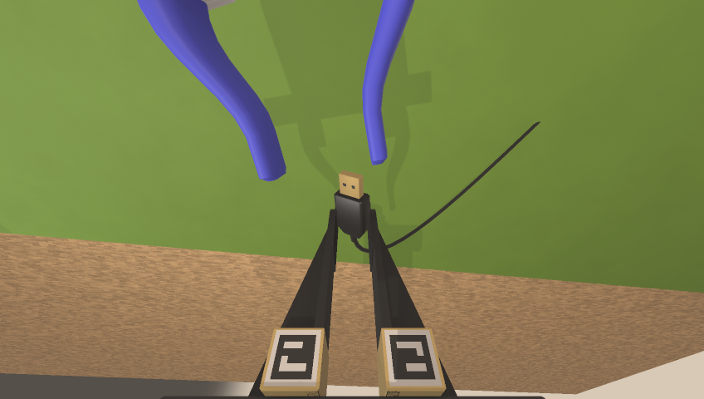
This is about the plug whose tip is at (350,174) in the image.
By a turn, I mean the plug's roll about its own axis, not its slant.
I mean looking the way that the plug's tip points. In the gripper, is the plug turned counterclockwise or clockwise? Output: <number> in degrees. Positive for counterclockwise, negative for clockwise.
31.2

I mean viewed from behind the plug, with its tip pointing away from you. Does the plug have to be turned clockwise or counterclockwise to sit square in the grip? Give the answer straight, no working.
Clockwise
